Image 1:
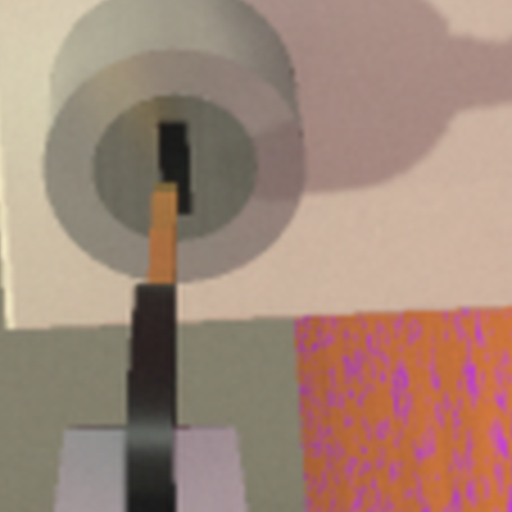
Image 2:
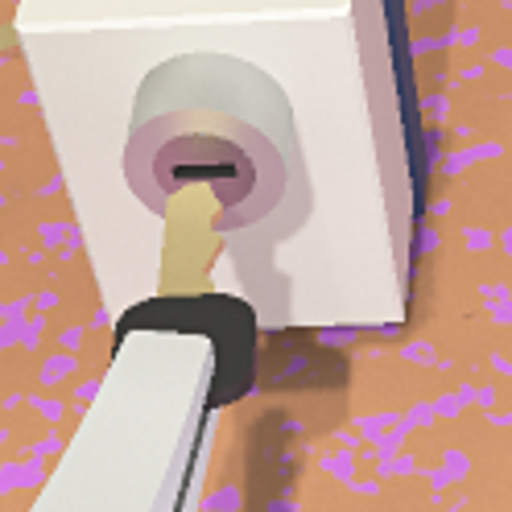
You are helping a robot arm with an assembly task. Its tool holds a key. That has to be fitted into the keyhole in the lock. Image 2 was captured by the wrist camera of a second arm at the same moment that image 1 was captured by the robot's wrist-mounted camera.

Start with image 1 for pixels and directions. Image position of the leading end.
x=166, y=197
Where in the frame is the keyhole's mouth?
x=174, y=168
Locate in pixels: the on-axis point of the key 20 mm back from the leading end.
x=159, y=336
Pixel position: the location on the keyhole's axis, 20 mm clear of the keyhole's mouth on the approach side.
x=179, y=315
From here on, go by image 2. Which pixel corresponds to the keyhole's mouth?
x=204, y=171
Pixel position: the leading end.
x=200, y=188
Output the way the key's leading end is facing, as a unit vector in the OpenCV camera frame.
[-0.05, -0.72, 0.69]
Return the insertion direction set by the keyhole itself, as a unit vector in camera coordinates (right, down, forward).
[0.02, -0.75, 0.66]
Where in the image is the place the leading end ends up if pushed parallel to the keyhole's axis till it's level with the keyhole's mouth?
x=203, y=167
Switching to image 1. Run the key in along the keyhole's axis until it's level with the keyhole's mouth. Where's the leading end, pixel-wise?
x=165, y=168
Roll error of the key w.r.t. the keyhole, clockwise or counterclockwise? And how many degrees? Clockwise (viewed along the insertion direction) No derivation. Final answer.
2.6 degrees clockwise
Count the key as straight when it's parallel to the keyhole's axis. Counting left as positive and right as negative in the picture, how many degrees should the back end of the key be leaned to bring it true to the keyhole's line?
-2.3°
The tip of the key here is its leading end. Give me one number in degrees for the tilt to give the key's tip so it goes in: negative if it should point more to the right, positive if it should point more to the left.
+2.3°
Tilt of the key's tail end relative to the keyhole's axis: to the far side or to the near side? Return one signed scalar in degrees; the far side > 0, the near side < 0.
-3.8
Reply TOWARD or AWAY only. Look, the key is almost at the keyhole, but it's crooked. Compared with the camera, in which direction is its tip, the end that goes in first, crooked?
AWAY
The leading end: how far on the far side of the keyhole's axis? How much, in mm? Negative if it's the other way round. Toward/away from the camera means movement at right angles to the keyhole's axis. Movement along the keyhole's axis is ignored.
0.0
